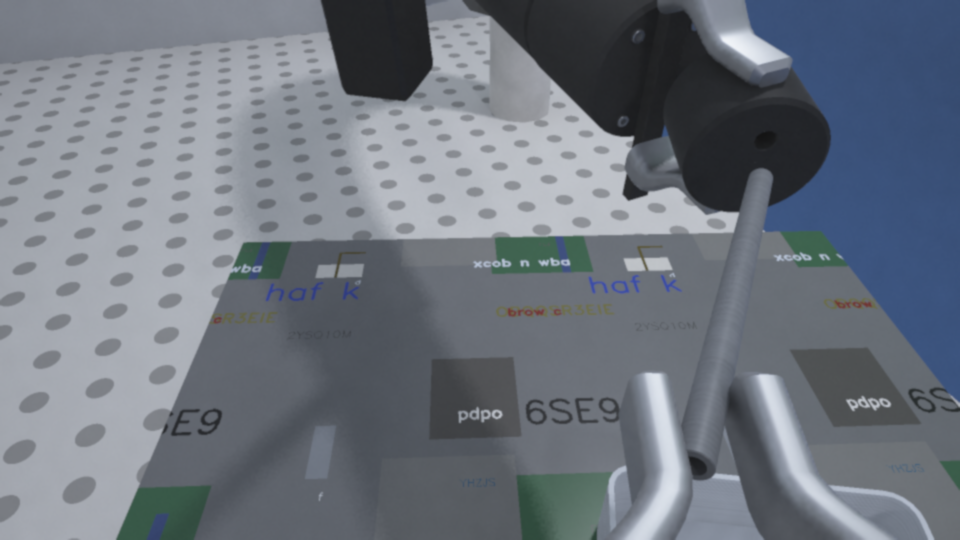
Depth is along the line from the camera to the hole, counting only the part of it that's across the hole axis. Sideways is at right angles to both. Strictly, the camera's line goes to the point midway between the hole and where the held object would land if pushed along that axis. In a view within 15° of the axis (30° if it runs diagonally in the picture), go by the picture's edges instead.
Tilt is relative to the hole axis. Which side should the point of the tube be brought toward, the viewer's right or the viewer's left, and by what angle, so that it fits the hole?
The viewer's left, 12.7°

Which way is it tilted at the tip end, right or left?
right

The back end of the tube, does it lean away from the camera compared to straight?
No

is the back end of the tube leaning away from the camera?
no

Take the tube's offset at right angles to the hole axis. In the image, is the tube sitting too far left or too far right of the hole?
Left

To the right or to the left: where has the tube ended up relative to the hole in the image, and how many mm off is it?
To the left, 5.6 mm

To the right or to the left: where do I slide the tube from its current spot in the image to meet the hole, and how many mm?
To the right, 5.6 mm
